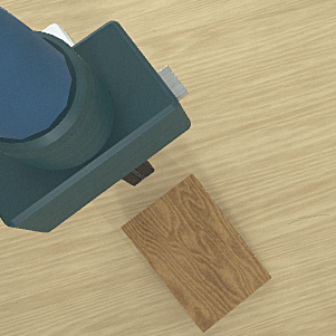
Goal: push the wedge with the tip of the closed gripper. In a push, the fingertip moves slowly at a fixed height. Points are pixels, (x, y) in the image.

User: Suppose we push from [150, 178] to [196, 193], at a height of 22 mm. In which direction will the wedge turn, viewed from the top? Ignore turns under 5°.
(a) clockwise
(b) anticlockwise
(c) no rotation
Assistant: a
